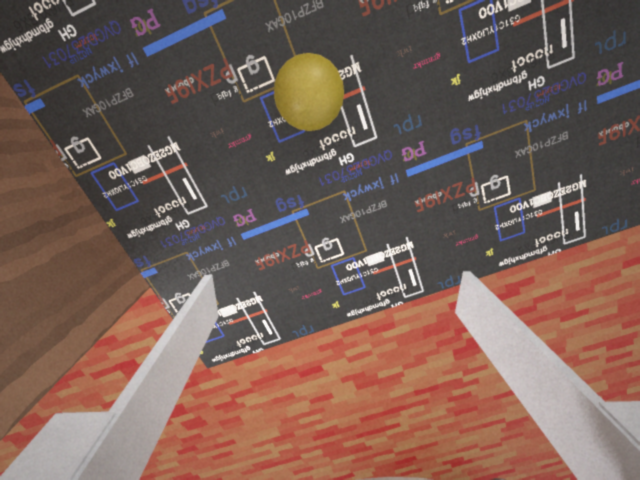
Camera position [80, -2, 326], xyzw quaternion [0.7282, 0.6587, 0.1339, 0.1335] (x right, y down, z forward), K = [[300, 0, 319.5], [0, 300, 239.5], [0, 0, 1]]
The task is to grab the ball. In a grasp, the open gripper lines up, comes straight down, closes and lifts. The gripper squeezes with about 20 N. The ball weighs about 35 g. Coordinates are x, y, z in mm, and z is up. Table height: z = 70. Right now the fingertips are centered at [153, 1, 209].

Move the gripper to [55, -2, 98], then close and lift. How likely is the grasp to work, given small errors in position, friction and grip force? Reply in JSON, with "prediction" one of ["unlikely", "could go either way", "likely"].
{"prediction": "likely"}
